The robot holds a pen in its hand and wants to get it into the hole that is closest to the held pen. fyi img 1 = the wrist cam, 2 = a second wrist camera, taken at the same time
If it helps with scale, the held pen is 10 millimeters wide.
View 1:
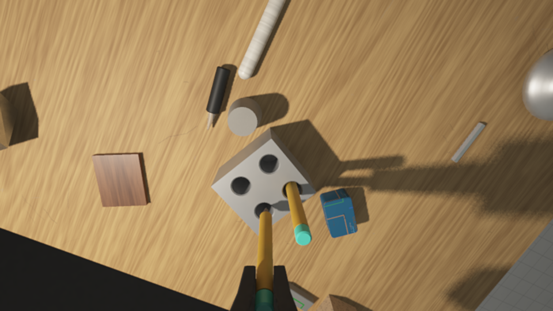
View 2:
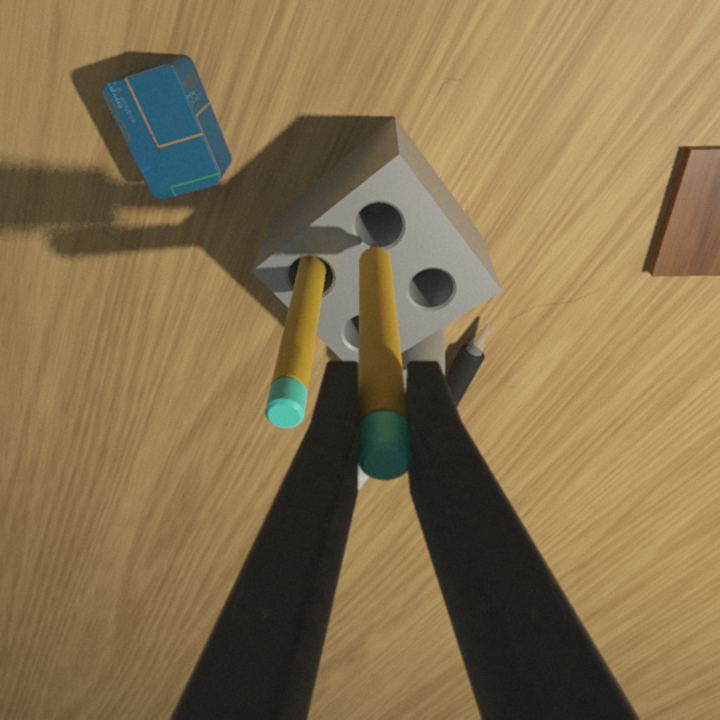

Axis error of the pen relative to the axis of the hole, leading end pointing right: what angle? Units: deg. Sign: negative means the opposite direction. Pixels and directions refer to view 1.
+1.3
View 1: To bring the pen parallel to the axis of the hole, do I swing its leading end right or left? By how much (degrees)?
Left, 1.3°
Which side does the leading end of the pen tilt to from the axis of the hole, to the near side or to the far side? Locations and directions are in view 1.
Near side
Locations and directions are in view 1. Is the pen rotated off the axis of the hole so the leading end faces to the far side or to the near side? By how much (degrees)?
Near side, 2.8°
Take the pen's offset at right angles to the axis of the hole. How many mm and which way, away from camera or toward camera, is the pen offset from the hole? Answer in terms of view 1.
5.0 mm toward the camera.
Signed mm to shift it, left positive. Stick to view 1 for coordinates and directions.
1.5 mm
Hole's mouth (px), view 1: [264, 211]
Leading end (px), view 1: [266, 208]
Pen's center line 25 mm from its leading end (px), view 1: [265, 224]
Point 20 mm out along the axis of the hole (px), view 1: [264, 223]
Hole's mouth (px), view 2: [378, 226]
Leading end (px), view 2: [374, 244]
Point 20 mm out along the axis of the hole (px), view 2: [378, 253]
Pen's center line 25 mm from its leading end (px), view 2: [375, 277]
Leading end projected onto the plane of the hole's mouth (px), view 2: [374, 240]
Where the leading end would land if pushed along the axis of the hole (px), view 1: [266, 206]
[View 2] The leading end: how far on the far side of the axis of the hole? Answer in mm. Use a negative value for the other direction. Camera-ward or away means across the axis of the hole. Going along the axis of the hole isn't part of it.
+5.0
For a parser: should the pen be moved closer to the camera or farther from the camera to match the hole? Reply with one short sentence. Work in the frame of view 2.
It should be moved closer to the camera.
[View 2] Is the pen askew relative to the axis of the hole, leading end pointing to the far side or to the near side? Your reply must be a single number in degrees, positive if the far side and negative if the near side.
+2.8
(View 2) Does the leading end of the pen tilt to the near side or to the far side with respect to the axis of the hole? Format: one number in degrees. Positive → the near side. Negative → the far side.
-2.8
